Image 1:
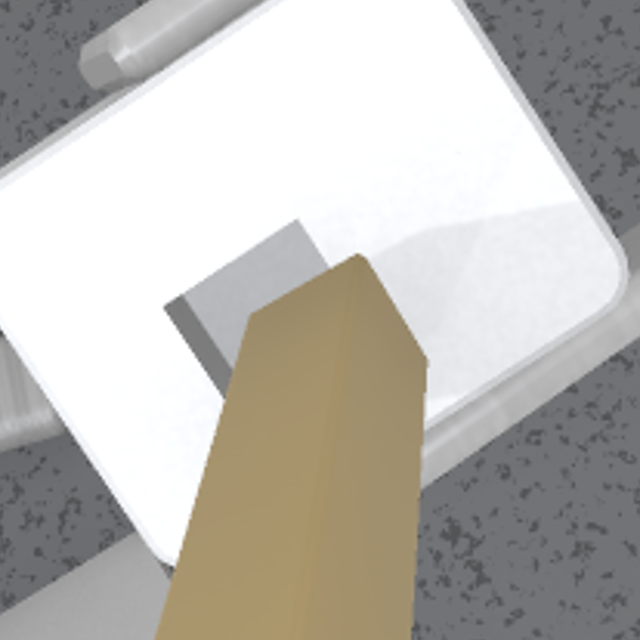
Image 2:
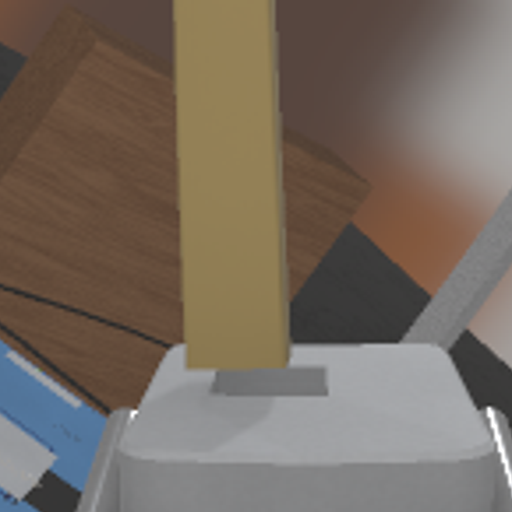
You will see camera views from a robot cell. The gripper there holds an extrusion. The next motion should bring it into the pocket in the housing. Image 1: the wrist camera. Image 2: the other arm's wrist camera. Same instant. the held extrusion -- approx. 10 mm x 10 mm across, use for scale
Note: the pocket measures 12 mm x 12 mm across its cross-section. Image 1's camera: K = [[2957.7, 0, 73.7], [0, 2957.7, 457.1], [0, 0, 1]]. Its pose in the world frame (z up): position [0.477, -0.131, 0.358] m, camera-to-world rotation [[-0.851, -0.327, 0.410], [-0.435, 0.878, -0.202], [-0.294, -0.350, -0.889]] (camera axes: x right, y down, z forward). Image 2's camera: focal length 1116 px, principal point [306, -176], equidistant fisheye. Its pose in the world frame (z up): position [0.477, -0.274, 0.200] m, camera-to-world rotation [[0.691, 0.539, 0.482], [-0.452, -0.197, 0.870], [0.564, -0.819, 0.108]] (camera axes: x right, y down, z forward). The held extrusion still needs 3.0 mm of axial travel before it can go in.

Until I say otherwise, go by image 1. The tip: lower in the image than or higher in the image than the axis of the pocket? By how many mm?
lower, 0.4 mm

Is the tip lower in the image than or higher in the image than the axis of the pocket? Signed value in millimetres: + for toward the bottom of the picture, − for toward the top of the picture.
0.4
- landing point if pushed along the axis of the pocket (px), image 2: [240, 389]
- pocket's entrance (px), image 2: [270, 380]
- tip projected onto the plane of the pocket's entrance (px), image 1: [336, 335]

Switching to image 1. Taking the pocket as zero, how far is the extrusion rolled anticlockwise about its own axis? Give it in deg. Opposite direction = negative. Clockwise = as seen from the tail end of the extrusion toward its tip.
-2.3

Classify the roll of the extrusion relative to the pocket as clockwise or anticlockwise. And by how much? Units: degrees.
clockwise, 2.3°
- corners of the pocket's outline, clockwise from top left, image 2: [218, 365], [326, 366], [328, 396], [208, 394]
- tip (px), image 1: [337, 341]
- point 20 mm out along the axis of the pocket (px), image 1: [277, 372]
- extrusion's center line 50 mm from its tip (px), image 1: [299, 563]

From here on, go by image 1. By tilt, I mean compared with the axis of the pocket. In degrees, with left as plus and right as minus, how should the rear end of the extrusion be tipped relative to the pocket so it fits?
-4.4°
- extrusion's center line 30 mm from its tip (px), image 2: [228, 81]

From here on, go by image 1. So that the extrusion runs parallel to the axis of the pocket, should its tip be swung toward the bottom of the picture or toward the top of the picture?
down

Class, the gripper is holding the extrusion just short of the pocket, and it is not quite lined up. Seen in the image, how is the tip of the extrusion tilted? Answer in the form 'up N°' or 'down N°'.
up 6.3°
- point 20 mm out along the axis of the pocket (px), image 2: [269, 200]
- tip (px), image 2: [240, 362]
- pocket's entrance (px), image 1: [273, 329]

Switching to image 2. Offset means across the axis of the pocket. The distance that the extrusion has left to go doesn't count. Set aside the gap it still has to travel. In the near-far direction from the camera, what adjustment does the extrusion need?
Move it farther from the camera.
